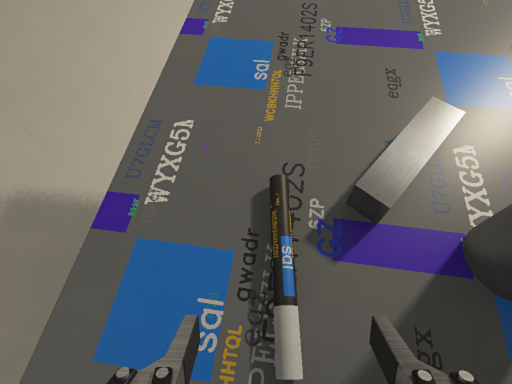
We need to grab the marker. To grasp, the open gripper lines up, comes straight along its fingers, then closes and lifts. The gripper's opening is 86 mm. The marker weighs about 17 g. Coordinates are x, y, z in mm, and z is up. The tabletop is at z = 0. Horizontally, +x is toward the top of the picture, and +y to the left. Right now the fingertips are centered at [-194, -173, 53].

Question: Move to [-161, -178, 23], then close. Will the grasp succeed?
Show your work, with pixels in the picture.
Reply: Open fingertips: [221, 276] and [354, 276]
Their height above the table: 23 mm
Way in: clear.
Between the pads: nothing. They close 2 mm short of it.
Answer: No
